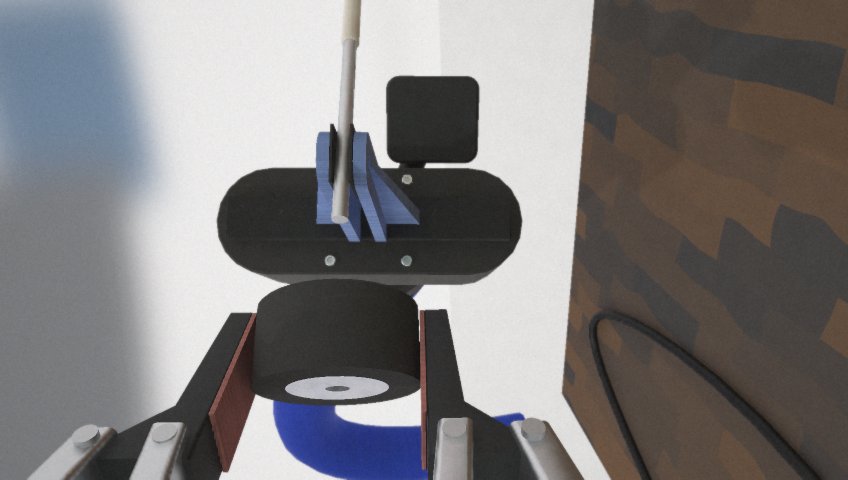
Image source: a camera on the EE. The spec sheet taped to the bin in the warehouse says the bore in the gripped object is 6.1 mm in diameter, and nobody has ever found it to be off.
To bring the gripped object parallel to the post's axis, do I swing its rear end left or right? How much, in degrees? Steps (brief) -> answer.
Leading end at (339, 308)
20 mm back along its center line: (337, 383)
If it were straight, that would be at (335, 383)
The difference has a component of 2.6 px right
At about 4.01 px/mm, that's 2.6 / 4.01 = 0.6 mm
Its rear end leans asin(0.6 / 20) = 2° that way, so its leading end points left
Answer: left, 2°
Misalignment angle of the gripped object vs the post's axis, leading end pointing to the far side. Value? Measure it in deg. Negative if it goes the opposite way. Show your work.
Leading end at (339, 308)
20 mm back along its center line: (337, 383)
If it were straight, that would be at (335, 383)
The difference has a component of 0.2 px to the far side
At about 0.98 px/mm, that's 0.2 / 0.98 = 0.2 mm
Its rear end leans asin(0.2 / 20) = 1° that way, so its leading end points to the near side
Answer: -1
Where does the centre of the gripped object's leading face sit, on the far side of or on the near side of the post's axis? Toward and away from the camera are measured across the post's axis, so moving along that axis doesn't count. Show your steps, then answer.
Leading end at (339, 308), post at (339, 219)
Gap along the axis ≈ 22.9 mm
Pushed straight on, it lands at (343, 233)
Its miss has a component of 14.0 px to the far side
Scale that way ≈ 1.74 px/mm
Offset = 14.0 / 1.74 = 8.0 mm
Answer: far side
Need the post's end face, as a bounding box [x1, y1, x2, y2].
[331, 215, 348, 223]
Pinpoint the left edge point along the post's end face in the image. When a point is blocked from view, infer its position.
(331, 219)
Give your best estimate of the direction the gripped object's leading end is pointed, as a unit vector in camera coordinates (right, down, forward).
[-0.04, -0.89, 0.45]
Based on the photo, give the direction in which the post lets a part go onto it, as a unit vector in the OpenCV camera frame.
[-0.01, -0.88, 0.47]
